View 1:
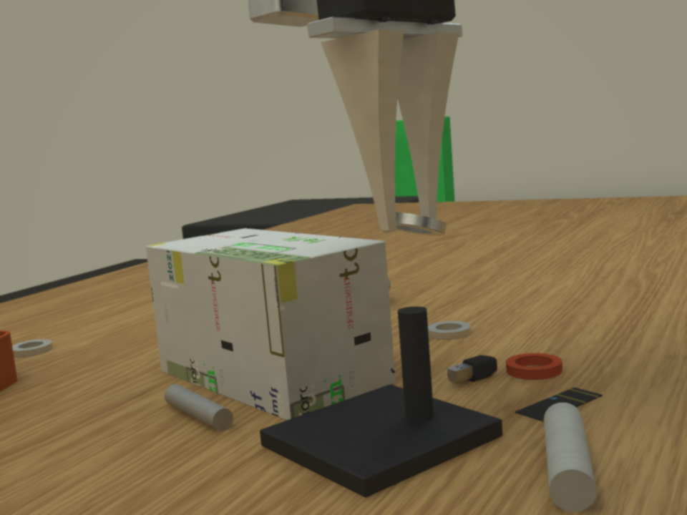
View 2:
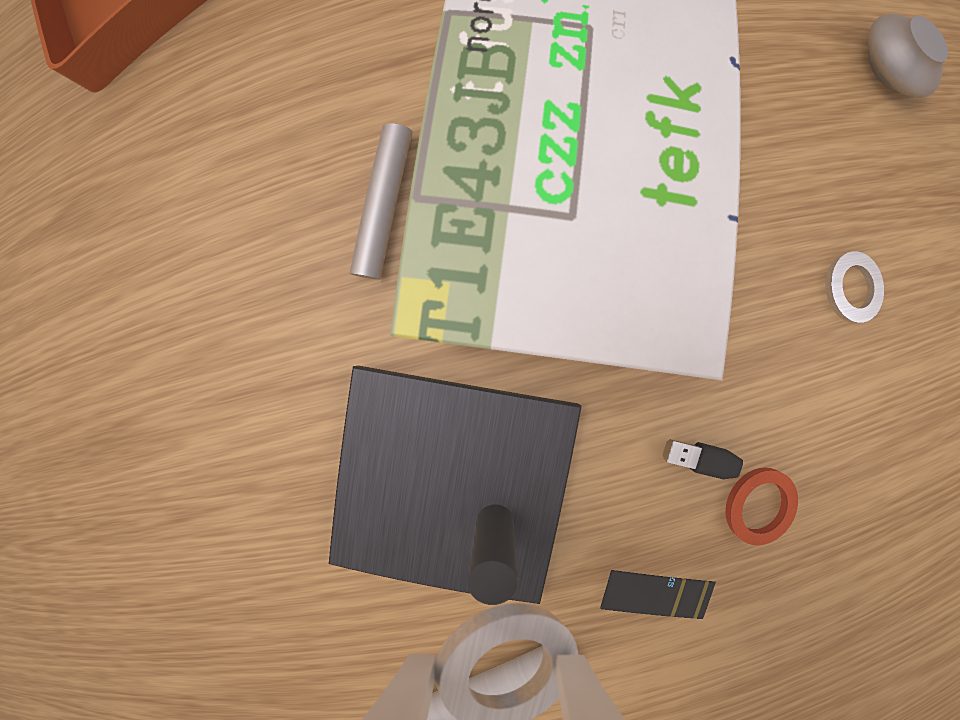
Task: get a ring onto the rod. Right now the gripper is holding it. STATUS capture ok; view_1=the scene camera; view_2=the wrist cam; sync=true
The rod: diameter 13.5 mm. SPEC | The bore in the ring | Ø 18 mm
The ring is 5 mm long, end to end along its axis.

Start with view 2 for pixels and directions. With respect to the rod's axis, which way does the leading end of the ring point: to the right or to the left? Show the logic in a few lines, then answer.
Leading end at [503, 662]
10 mm back along its center line: [520, 689]
If it were straight, that would be at [502, 689]
The difference has a component of 17.8 px to the right
At about 5.22 px/mm, that's 17.8 / 5.22 = 3.4 mm
Its rear end leans asin(3.4 / 10) = 20° that way, so its leading end points to the left
=> Left
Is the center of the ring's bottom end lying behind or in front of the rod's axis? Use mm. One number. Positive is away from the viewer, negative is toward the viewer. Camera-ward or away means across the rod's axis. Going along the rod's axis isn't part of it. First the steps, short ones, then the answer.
View 2: leading end at [503, 662], rod at [492, 583]
View 1: leading end at [412, 229], rod at [412, 309]
Let g be the gap along the axis, d the offset away from view 2's camera, and s the offset to the right in view 2
s ≈ 3.1 mm
In view 2 it looks 17.0 mm out along the axis: 0.43 g + 0.9 d - 0.02 s = 17.0
In view 1 it looks 36.2 mm out along the axis: 0.97 g - 0.15 d + 0.18 s = 36.2
Solving: g = 36.9 mm, d = 1.3 mm
=> 1.3
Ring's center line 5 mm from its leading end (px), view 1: [414, 218]
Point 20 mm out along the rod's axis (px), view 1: [409, 267]
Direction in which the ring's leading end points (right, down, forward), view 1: [-0.18, 0.98, -0.06]
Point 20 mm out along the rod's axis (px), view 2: [490, 619]
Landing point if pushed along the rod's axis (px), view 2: [503, 587]
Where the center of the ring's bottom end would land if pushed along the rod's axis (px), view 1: [418, 308]
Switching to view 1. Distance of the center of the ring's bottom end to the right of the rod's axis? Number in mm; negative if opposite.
2.9
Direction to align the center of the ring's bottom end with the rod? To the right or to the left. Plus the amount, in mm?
Left, 2.9 mm
